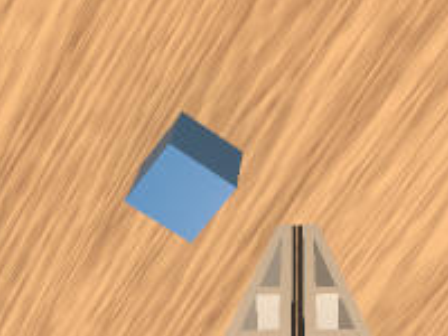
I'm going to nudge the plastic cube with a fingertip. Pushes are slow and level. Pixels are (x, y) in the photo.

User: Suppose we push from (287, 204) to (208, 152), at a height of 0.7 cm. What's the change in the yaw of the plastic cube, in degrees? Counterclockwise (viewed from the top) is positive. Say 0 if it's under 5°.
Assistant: 43

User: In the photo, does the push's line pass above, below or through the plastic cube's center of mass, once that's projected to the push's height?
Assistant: Above it

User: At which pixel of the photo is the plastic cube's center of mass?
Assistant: (186, 175)

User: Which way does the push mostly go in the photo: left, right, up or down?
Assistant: left
